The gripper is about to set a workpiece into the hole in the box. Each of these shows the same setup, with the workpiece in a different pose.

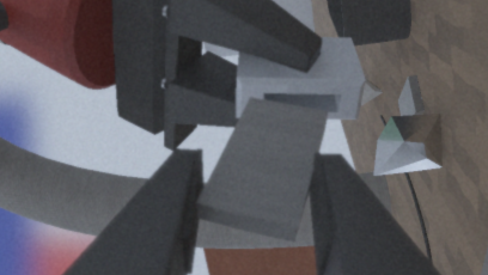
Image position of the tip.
(288, 111)

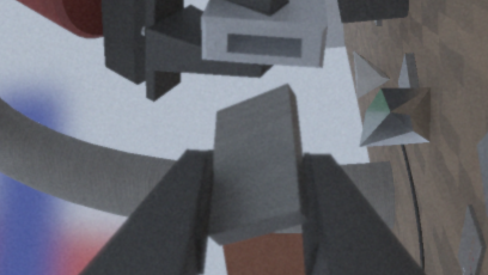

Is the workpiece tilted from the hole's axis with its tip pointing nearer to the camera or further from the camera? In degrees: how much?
Nearer, 5.5 degrees

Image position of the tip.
(255, 103)

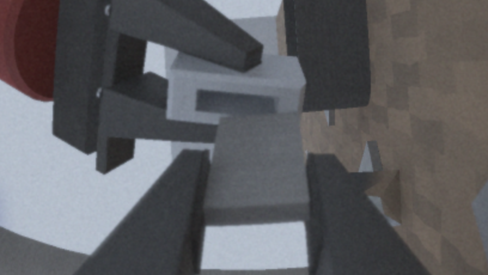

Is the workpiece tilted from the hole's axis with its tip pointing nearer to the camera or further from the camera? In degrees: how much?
Nearer, 5.0 degrees

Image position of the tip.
(259, 122)

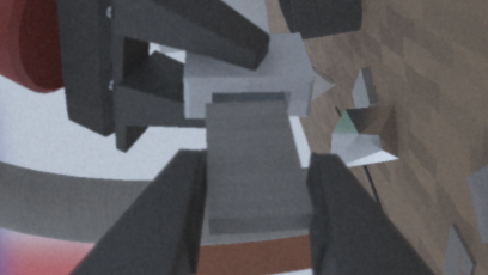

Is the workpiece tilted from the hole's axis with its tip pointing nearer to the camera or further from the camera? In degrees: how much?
Nearer, 0.1 degrees

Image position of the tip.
(244, 109)

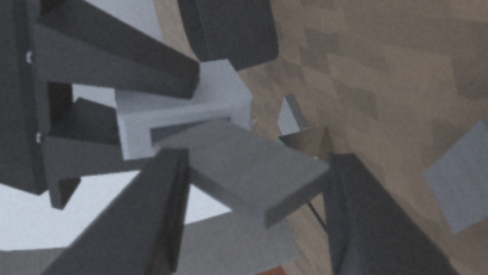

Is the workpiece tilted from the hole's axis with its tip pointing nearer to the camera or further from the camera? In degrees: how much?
Further, 0.9 degrees

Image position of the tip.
(188, 138)

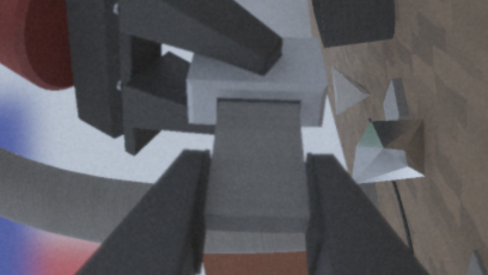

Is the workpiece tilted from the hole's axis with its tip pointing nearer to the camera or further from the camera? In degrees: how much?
0.0 degrees

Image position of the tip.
(258, 110)

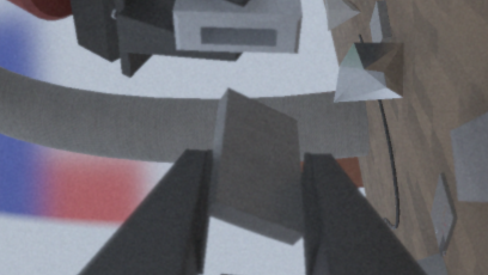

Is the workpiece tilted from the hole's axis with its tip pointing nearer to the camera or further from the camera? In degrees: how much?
Further, 11.1 degrees

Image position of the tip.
(258, 110)
